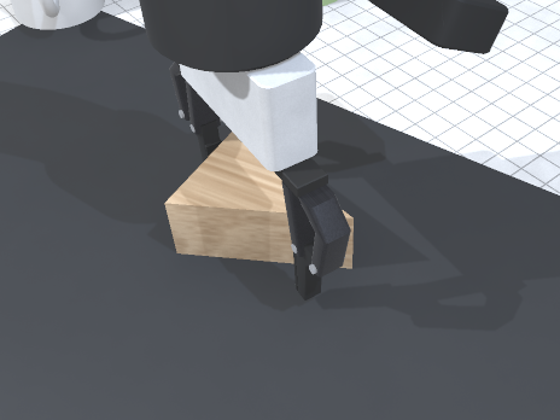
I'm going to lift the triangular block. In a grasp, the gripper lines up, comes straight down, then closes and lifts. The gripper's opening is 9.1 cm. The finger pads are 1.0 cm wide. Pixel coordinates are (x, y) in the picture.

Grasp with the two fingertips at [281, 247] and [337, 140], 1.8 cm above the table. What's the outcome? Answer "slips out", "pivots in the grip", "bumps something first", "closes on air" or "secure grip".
secure grip
